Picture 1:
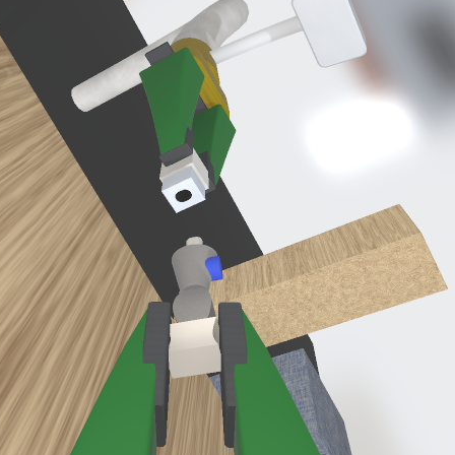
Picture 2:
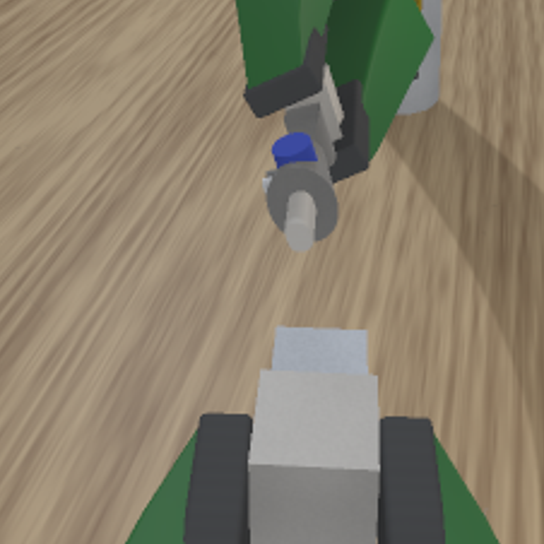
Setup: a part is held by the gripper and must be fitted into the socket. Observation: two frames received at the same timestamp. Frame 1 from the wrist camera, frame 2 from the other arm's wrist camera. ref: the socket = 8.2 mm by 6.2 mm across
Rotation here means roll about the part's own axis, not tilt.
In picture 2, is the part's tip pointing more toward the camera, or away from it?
toward
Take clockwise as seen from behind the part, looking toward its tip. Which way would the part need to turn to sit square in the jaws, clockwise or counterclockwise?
clockwise
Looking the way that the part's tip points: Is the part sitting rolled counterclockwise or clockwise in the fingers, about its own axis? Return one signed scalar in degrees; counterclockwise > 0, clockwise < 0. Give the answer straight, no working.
12.5
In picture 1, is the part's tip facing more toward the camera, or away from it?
away
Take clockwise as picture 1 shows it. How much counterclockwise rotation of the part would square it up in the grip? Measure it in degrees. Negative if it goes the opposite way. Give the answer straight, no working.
-12.5
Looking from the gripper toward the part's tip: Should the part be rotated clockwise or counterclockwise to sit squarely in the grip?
clockwise
